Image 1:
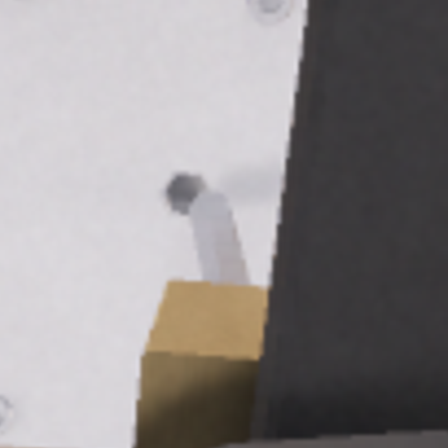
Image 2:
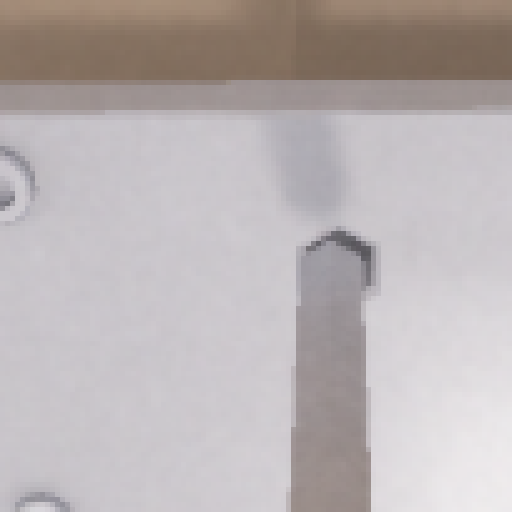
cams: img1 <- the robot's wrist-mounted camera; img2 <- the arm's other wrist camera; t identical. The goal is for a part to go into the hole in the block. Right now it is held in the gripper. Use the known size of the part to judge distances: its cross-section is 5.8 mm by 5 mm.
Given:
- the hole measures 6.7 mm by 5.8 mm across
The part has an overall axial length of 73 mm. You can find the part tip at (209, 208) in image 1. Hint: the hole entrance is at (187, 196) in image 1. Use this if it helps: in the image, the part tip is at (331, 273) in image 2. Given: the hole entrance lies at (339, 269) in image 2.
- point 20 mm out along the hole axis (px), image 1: (198, 247)
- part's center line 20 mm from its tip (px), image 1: (222, 263)
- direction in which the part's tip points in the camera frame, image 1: [-0.09, -0.38, 0.92]
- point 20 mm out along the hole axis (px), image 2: (340, 376)
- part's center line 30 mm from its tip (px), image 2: (331, 457)
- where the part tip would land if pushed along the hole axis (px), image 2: (331, 241)
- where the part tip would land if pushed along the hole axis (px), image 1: (206, 193)
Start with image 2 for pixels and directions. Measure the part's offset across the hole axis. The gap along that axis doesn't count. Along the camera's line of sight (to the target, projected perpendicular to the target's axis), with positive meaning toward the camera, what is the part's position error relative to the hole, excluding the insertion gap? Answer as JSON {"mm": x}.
{"mm": 2.4}
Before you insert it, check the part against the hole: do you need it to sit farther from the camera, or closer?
Farther
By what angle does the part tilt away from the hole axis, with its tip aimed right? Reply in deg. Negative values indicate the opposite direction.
0
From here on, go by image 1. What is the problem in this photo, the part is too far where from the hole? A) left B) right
B
